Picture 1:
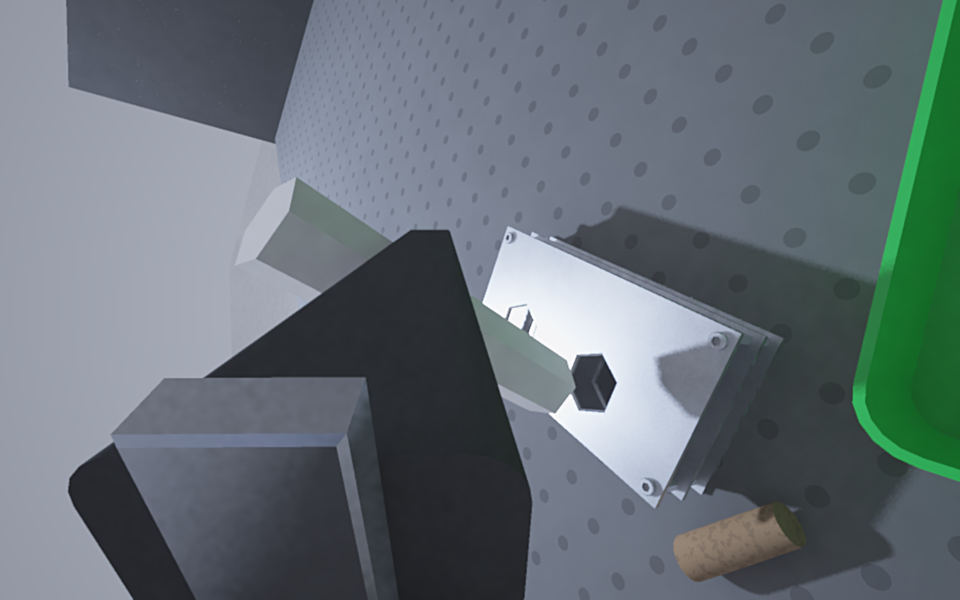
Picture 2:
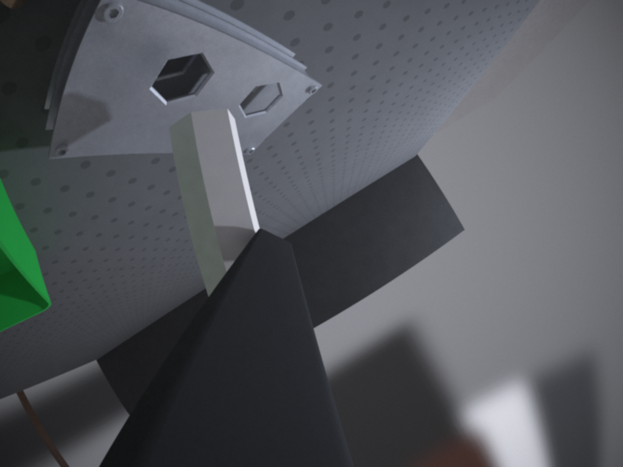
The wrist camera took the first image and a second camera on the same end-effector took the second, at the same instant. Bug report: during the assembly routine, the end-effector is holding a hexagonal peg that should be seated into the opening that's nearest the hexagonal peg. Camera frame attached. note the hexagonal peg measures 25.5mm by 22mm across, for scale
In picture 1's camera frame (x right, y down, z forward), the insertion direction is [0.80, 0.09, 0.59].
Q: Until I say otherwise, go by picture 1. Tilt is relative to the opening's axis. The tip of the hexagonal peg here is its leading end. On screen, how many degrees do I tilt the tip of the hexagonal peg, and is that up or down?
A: 19.0°, up
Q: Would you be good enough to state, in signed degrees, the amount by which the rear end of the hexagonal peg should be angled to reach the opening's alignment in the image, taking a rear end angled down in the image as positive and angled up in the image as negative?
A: +19.0°
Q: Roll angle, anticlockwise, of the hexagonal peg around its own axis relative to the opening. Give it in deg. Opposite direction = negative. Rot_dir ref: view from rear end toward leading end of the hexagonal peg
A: -1.5
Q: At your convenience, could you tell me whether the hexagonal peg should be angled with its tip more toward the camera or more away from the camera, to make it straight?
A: Toward
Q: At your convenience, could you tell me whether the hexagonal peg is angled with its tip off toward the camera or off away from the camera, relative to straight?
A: Away
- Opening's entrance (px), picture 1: [590, 382]
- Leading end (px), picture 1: [548, 385]
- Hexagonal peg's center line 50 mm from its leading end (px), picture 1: [465, 337]
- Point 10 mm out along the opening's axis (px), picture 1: [574, 382]
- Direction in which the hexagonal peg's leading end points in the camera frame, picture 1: [0.64, 0.43, 0.64]
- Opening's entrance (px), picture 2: [182, 79]
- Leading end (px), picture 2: [202, 122]
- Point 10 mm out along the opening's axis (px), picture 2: [190, 94]
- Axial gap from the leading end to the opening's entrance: 26.9 mm
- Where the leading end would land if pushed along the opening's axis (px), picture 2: [179, 79]
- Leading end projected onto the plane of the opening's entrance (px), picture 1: [592, 384]
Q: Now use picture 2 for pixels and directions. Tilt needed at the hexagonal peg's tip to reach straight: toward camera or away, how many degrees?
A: Away, 14.3°
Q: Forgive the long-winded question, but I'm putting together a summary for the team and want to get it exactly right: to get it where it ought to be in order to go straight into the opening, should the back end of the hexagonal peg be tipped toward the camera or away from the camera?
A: Toward
